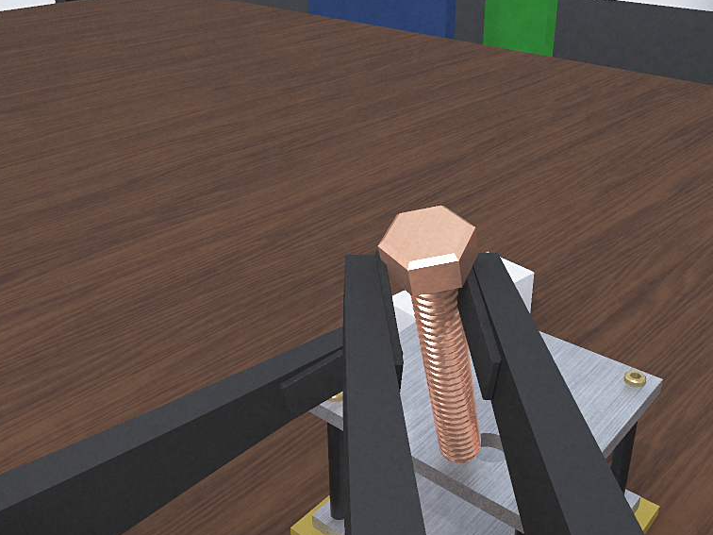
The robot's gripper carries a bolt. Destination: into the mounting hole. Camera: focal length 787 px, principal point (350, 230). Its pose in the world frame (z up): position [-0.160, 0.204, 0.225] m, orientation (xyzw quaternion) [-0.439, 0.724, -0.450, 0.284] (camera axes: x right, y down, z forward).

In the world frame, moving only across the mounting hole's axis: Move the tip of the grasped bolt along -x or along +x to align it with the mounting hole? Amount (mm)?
-x, 1.0 mm
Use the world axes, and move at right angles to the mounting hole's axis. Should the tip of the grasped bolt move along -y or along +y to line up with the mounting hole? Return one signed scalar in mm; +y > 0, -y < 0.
-7.9
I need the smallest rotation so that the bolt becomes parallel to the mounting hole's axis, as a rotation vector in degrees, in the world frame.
[15, 9, 0]
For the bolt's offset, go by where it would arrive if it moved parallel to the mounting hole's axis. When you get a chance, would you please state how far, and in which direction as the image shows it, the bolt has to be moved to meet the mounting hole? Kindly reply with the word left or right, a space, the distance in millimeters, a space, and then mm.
right 6.8 mm
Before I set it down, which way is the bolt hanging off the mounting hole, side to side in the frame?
Left
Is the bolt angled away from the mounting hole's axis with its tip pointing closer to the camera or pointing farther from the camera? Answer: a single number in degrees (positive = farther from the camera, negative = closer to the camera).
16
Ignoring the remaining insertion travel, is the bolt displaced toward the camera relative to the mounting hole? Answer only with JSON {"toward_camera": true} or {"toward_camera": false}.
{"toward_camera": true}
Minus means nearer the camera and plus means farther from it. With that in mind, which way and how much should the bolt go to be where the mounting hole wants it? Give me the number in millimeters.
+4.1 mm
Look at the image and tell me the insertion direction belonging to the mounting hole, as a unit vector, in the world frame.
[0.00, 0.00, -1.00]
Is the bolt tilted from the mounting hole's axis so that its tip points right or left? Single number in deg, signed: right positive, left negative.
7
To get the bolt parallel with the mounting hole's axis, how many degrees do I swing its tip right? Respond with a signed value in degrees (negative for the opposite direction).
-7
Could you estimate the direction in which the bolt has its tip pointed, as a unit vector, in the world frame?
[0.15, -0.26, -0.95]
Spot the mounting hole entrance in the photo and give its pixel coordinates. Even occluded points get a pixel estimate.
(489, 447)
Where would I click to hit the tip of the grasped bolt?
(460, 446)
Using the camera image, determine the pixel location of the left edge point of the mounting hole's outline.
(467, 444)
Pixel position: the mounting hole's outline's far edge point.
(490, 433)
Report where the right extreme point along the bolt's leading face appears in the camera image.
(480, 447)
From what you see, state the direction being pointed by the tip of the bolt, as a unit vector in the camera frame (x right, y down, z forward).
[0.18, 0.75, 0.64]
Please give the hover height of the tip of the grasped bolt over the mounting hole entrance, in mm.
2.8 mm
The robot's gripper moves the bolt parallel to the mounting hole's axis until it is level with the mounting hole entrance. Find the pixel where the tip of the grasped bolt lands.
(459, 455)
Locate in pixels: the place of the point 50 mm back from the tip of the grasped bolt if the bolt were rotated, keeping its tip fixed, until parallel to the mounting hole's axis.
(471, 257)
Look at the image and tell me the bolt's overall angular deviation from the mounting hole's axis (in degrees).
17°
